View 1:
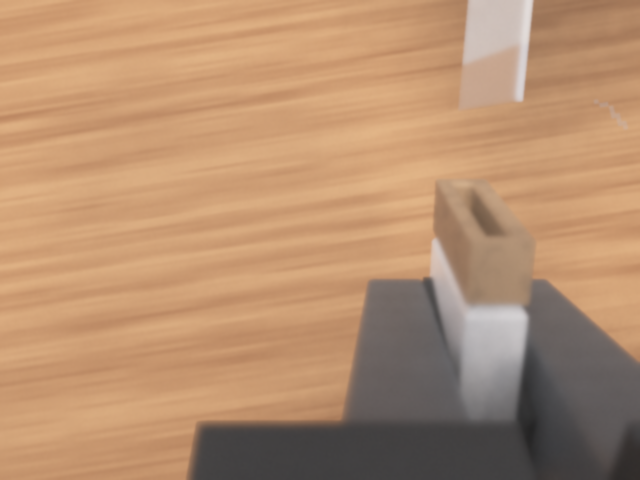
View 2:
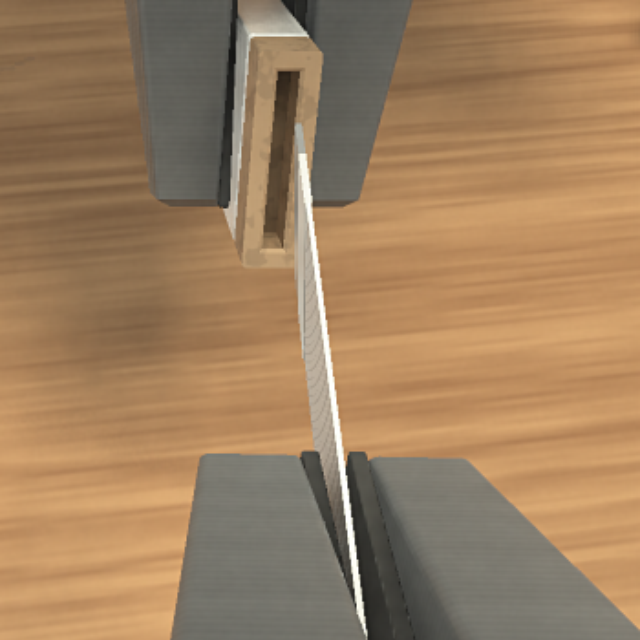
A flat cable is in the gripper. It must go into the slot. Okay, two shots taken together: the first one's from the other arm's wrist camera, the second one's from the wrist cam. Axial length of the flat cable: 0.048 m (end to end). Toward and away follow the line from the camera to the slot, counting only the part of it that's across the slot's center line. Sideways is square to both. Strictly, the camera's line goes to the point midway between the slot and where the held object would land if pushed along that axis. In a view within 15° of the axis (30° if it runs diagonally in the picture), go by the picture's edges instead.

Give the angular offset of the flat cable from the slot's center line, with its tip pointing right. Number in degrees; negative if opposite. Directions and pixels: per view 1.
-1
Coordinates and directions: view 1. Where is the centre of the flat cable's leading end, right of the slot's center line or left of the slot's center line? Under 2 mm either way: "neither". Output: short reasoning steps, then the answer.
Tip at (486, 106), slot at (479, 206)
Gap along the axis ≈ 8.4 mm
Pushed straight in, it lands at (478, 205)
Its miss has a component of 0.8 px left
Scale that way ≈ 12.15 px/mm
Offset = 0.8 / 12.15 = 0.1 mm
Final answer: neither
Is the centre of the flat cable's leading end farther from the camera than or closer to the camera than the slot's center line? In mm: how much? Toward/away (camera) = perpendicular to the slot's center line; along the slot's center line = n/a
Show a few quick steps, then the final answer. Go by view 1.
View 1: tip at (486, 106), slot at (479, 206)
View 2: tip at (297, 203), slot at (280, 164)
Let g be the gap along the axis, d the offset away from view 1's camera, and s the offset to the right in view 1
s ≈ -0.1 mm
In view 1 it looks 8.1 mm out along the axis: 0.95 g + 0.3 d = 8.1
In view 2 it looks -0.1 mm across the axis (right is positive): -0.69 d - 0.73 s = -0.1
Solving: g = 8.4 mm, d = 0.3 mm
Final answer: Farther, 0.3 mm
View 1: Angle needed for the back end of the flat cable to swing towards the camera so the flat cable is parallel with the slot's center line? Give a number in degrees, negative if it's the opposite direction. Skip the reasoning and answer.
+14
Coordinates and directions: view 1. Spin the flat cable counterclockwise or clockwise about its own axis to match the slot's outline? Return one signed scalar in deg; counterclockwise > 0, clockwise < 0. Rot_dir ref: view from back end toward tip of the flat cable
-7
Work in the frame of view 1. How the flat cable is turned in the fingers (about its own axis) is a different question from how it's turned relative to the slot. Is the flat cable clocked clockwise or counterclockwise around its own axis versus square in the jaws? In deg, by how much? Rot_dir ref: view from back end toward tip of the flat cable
Counterclockwise, 7°
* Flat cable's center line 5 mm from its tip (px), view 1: (492, 42)
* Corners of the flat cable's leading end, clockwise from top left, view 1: (458, 110), (515, 100), (521, 101), (463, 110)
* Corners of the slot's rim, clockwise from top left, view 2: (277, 72), (300, 72), (283, 250), (262, 249)
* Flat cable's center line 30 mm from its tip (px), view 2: (332, 500)
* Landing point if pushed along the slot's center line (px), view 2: (280, 167)
